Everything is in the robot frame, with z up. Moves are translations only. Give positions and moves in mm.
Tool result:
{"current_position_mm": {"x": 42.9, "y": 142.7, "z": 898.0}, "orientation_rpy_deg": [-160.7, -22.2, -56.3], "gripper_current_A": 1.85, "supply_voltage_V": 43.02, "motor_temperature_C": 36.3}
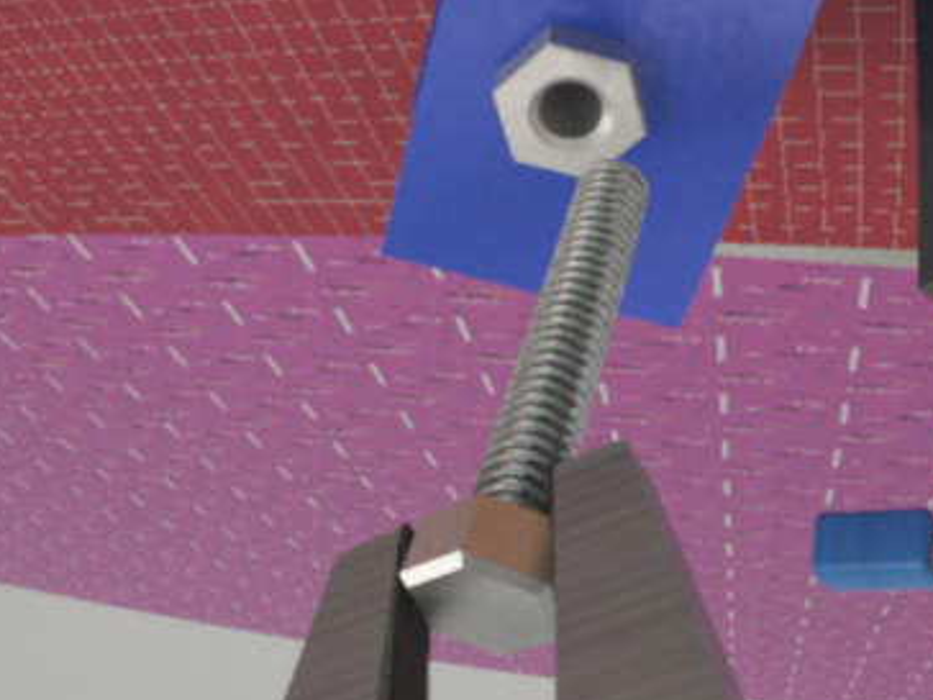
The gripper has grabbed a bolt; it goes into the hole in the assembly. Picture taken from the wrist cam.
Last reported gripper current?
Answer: 1.85 A
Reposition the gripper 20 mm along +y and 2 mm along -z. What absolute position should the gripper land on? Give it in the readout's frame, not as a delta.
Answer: {"x": 42.9, "y": 162.7, "z": 896.0}
